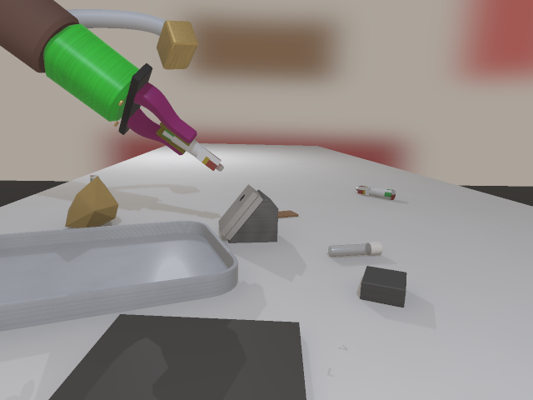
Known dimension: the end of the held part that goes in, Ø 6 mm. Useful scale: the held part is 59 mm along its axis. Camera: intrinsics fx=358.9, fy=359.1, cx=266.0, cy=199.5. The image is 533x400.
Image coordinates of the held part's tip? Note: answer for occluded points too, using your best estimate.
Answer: [222, 169]
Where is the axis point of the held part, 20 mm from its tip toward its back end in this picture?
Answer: [204, 155]
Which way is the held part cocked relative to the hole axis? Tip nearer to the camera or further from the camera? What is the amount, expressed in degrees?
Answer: Can't tell exactly from this view: probably between 13 deg nearer and 17 deg further. I'd look again from closer, or from another side.
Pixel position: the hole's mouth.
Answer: [242, 197]
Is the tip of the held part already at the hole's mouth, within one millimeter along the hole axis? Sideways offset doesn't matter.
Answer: no
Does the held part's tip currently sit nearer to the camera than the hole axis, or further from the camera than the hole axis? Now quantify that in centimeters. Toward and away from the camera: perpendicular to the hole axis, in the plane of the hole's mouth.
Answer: Hard to tell from this view: probably between 0.10 cm nearer and 1.70 cm further. A closer look or another angle would help.
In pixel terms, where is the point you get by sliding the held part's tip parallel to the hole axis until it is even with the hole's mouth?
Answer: [247, 189]
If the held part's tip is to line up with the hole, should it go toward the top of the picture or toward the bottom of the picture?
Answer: down
